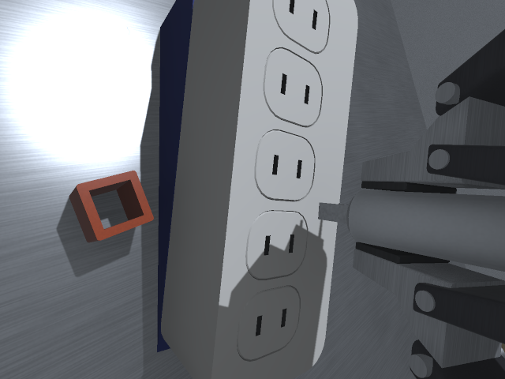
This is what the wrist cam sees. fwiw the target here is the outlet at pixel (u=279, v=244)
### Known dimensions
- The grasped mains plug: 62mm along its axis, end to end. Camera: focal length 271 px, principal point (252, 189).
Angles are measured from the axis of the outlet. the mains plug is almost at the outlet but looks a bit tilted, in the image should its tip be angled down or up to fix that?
its tip should be angled up.
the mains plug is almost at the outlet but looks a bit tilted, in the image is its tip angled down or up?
its tip is angled down.
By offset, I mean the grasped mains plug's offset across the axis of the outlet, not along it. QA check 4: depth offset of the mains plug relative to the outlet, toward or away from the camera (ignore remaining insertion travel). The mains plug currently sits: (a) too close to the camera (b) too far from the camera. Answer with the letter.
b
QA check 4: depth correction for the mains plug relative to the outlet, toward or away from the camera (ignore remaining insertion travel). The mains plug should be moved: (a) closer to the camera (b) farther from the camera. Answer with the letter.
a
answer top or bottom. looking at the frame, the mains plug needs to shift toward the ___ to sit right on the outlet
bottom
